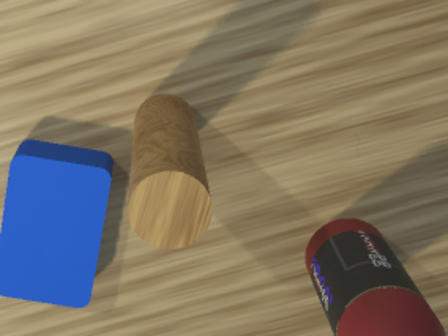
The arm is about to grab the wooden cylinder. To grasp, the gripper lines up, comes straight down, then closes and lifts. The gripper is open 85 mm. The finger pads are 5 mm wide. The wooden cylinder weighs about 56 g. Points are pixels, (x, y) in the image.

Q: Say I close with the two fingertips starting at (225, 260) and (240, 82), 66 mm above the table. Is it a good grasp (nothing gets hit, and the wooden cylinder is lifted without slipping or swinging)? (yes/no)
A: no
